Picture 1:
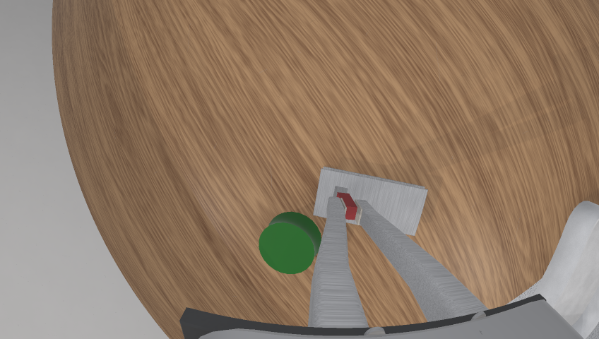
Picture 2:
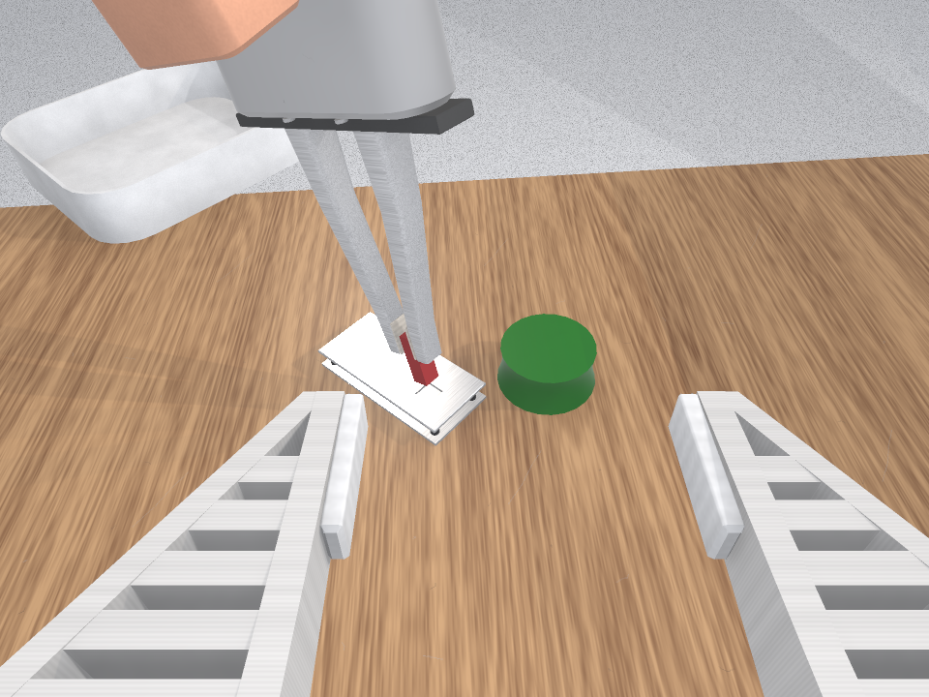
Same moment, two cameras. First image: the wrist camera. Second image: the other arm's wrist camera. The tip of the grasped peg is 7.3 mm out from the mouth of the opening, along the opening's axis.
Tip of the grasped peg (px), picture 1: (342, 198)

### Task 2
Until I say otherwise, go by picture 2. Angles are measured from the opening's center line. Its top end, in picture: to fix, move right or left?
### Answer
right

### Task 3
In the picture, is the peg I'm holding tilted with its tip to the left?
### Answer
No
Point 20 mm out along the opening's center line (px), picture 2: (425, 366)
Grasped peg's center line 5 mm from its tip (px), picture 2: (424, 371)
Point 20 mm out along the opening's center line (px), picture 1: (337, 200)
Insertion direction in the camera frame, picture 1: [0.26, -0.15, 0.95]
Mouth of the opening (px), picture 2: (429, 392)
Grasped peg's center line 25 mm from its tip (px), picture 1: (348, 211)

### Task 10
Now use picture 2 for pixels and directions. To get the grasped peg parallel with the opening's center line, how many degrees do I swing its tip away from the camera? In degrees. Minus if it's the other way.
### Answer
12.7

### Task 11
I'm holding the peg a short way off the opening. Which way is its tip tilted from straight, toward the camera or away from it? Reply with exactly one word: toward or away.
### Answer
toward
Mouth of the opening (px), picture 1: (340, 193)
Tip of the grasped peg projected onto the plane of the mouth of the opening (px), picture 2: (427, 387)
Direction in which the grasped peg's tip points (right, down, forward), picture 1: [0.00, -0.23, 0.97]

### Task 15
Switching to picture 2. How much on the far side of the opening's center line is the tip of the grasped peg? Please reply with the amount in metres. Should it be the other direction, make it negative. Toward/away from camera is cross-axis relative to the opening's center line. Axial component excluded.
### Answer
0.0031

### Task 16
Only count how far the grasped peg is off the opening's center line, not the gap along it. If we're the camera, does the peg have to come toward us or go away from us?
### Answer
toward us
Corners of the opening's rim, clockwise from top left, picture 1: (335, 185), (347, 188), (345, 200), (332, 198)
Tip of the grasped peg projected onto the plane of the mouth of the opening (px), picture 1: (343, 196)
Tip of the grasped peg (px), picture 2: (426, 378)

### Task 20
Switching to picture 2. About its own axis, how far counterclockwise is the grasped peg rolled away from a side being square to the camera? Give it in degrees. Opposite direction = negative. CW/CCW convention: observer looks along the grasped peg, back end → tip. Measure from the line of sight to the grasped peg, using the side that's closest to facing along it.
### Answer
35.7
